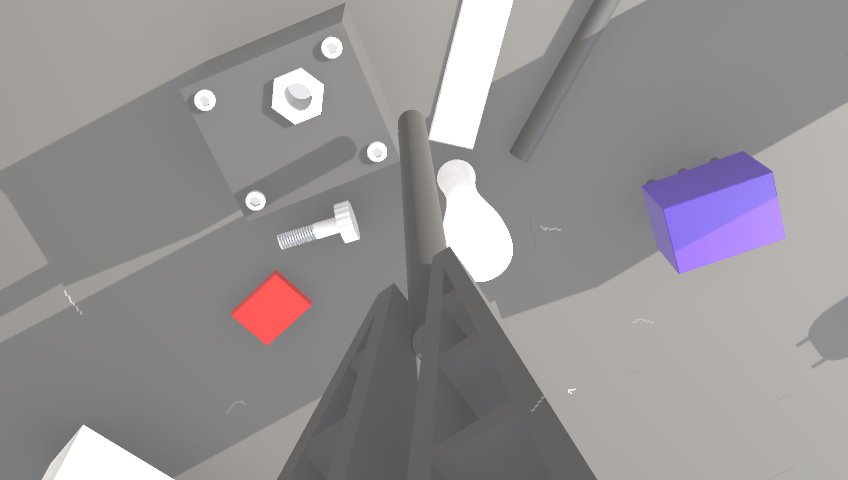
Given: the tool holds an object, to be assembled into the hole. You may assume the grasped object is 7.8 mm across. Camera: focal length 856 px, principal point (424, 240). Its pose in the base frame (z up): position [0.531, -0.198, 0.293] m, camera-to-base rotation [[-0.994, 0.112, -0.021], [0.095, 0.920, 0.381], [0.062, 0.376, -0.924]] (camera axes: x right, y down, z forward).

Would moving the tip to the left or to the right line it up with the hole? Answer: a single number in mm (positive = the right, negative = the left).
-32

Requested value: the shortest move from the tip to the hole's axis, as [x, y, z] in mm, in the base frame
[31.8, -8.7, 0.0]

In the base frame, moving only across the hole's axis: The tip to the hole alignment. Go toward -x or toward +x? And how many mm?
32 mm +x

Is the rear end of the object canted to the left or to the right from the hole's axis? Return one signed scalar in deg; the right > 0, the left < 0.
-1

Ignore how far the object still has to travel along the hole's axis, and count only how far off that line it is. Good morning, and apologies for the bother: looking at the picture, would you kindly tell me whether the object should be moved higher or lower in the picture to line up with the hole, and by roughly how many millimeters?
Higher, by 6 mm

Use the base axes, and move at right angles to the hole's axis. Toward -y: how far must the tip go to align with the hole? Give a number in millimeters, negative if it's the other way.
+9

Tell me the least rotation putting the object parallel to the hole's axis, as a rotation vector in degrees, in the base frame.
[1, -1, 0]

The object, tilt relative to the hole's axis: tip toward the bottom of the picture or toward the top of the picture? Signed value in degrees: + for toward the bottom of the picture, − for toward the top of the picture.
-1
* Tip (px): (411, 123)
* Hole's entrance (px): (297, 97)
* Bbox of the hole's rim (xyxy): [283, 83, 311, 111]
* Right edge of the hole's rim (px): (311, 97)
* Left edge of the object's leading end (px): (397, 123)
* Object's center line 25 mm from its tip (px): (414, 149)
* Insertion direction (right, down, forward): [-0.06, -0.38, 0.92]
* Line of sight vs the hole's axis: 13°
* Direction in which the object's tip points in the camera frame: [-0.04, -0.39, 0.92]

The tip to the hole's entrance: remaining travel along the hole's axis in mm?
Can't tell exactly when looking along the axis: roughly 0 to 17 mm. A side view would settle it.
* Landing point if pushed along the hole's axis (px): (410, 114)
